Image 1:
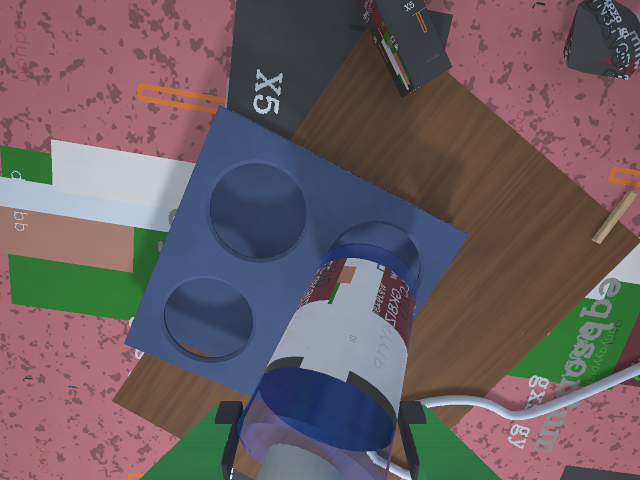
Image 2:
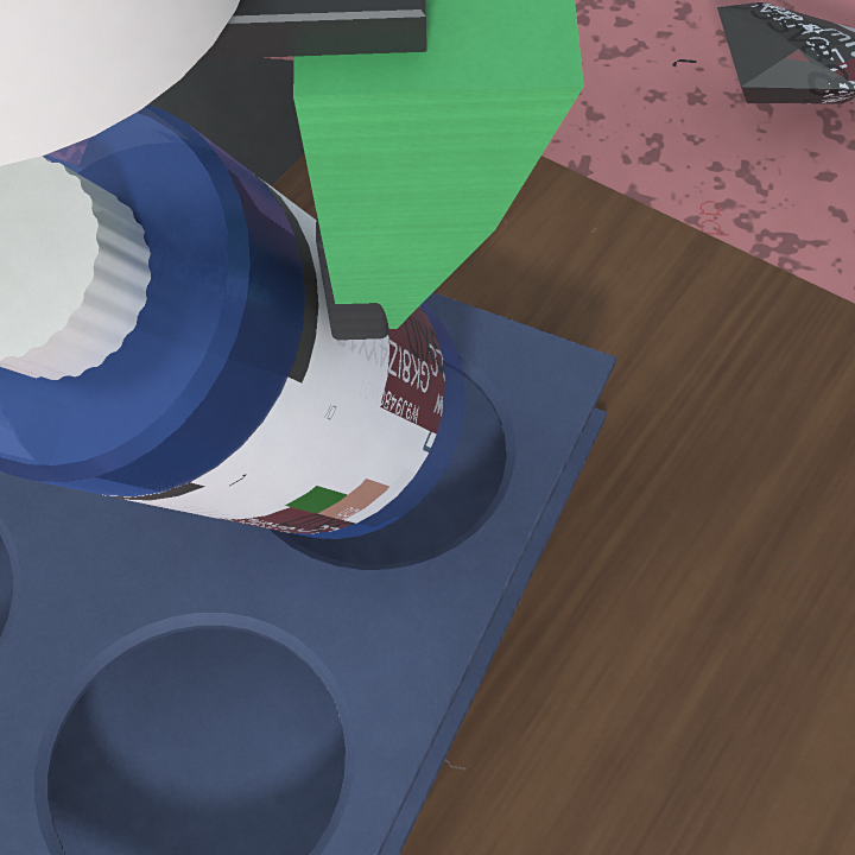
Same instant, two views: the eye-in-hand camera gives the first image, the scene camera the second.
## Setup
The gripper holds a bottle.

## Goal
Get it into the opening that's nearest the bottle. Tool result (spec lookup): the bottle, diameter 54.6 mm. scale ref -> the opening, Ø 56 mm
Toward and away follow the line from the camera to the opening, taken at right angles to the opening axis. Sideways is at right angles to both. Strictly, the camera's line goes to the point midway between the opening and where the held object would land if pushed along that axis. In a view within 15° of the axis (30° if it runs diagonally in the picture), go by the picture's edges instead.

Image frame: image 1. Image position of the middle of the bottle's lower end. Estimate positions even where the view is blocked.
(367, 281)

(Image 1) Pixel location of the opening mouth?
(374, 269)

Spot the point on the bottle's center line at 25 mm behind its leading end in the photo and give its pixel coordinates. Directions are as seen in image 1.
(355, 314)

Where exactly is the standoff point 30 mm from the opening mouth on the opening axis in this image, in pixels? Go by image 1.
(383, 289)

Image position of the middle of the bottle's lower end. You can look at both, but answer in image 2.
(341, 406)

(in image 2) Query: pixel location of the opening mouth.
(377, 445)

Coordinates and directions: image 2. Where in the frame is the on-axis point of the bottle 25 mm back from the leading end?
(288, 382)

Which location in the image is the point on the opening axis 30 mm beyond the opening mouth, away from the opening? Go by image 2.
(369, 364)

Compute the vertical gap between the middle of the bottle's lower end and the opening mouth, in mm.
16.4

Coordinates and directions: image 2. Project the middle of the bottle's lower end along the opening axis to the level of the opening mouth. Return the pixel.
(347, 449)

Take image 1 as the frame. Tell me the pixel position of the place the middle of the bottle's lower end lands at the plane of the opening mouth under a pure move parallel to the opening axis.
(363, 270)

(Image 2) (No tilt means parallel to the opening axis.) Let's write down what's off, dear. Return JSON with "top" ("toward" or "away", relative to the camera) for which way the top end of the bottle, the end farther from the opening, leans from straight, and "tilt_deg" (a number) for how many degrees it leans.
{"top": "toward", "tilt_deg": 20}

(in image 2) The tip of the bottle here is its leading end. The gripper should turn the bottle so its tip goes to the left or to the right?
So the tip goes to the left.

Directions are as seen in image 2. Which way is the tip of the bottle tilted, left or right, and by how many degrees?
Right, 21 degrees
